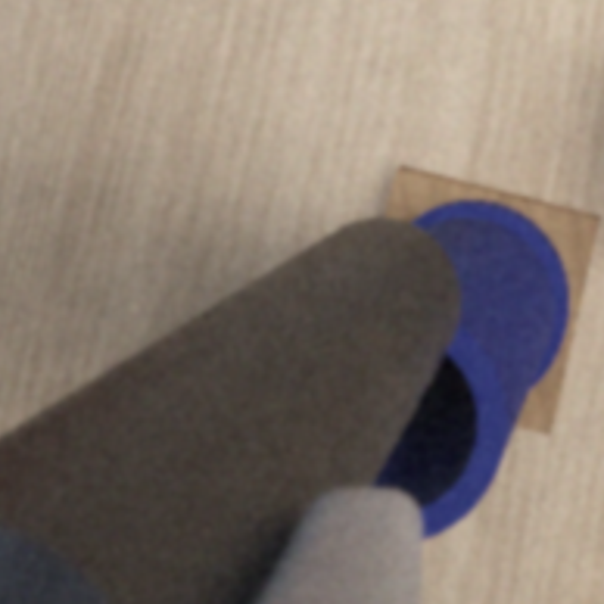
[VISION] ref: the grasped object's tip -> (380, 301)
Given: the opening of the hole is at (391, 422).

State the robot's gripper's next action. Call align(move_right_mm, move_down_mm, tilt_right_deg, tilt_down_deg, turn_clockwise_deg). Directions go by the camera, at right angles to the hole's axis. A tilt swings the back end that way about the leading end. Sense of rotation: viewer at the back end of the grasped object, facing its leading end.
align(1.1, 13.6, -4, 4, 0)

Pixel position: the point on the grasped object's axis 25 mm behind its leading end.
(332, 351)

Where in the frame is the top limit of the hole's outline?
(393, 331)

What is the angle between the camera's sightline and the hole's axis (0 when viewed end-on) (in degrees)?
23°

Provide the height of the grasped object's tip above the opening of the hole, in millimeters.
2 mm

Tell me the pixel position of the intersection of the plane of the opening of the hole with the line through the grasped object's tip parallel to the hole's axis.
(384, 296)
